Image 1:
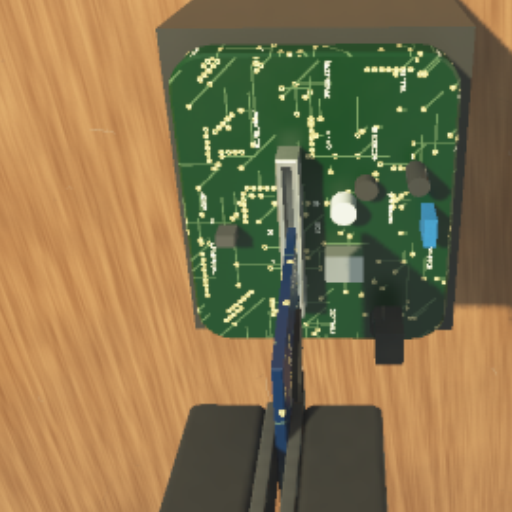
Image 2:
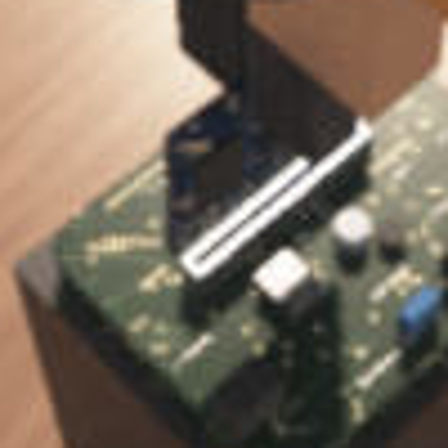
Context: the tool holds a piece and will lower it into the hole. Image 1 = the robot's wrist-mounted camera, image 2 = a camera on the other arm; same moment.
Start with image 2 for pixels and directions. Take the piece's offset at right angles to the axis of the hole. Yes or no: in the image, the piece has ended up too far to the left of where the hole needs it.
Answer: Yes

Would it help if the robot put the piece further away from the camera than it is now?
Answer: Yes

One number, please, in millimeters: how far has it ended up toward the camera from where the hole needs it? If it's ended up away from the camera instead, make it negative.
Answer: +5.6 mm

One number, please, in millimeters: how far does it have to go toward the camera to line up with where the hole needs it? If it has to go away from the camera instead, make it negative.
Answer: -5.6 mm

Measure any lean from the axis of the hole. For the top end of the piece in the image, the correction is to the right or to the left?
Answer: left

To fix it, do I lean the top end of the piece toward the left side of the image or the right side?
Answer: Left side
